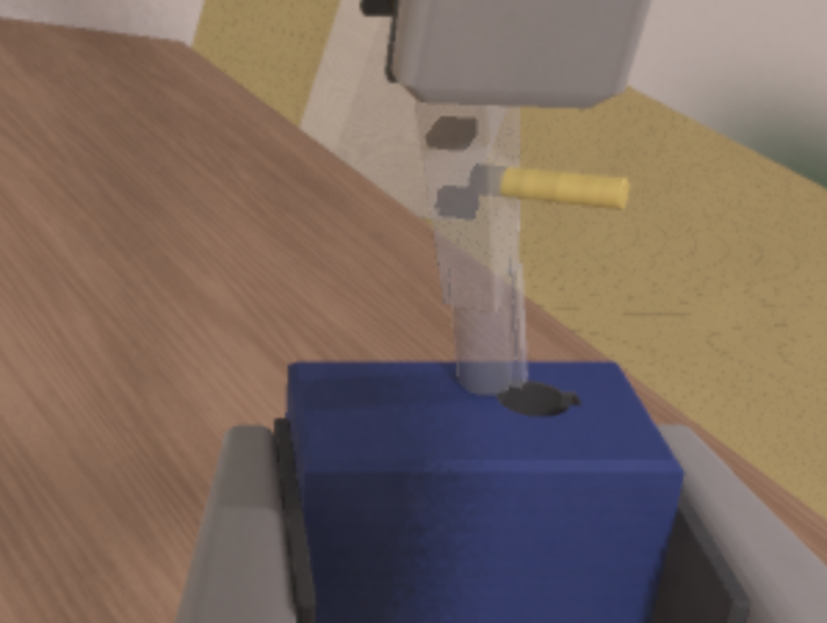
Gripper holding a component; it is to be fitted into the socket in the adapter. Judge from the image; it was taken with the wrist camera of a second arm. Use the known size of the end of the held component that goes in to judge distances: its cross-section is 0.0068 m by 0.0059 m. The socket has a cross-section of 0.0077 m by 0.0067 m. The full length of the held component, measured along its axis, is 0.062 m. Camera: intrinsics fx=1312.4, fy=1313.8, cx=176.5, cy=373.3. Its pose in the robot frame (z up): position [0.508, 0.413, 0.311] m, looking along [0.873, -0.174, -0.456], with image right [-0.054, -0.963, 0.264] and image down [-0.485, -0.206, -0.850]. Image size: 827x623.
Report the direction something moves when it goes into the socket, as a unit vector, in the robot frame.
[0.00, -0.26, -0.96]

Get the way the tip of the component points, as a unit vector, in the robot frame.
[0.12, -0.45, -0.89]

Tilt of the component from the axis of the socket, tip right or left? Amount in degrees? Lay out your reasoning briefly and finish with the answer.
Tip at (487, 377)
20 mm back along its center line: (475, 204)
If it were straight, that would be at (512, 189)
The difference has a component of 32.8 px left
At about 11.14 px/mm, that's 32.8 / 11.14 = 2.9 mm
Its tail end leans asin(2.9 / 20) = 8° that way, so its tip points right
Answer: right, 8 deg

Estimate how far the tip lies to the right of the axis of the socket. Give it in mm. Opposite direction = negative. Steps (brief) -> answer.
Tip at (487, 377), socket at (533, 398)
Gap along the axis ≈ 0.8 mm
Pushed straight in, it lands at (486, 384)
Its miss has a component of 48.5 px left
Scale that way ≈ 10.37 px/mm
Offset = 48.5 / 10.37 = 4.7 mm
Answer: -4.7

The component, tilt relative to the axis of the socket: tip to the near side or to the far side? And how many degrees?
far side, 10 deg

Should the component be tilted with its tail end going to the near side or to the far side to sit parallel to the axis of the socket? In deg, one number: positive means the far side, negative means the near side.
10

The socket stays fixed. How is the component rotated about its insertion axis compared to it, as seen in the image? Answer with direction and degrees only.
clockwise 32 degrees

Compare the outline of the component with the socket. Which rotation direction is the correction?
Counterclockwise

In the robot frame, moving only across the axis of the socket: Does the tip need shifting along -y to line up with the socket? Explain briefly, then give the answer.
Move right ≈ 4.7 mm, along [-0.33, -0.91, 0.25]
Move to the far side ≈ -1.5 mm, along [0.94, -0.32, 0.09]
y: 4.7 × -0.91 + -1.5 × -0.32 = -3.8 mm
Answer: yes

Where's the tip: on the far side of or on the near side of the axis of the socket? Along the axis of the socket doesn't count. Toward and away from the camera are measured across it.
far side

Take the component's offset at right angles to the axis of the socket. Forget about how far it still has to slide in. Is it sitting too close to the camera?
No
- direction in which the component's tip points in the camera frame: [0.19, 0.79, 0.59]
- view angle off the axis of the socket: 61 deg
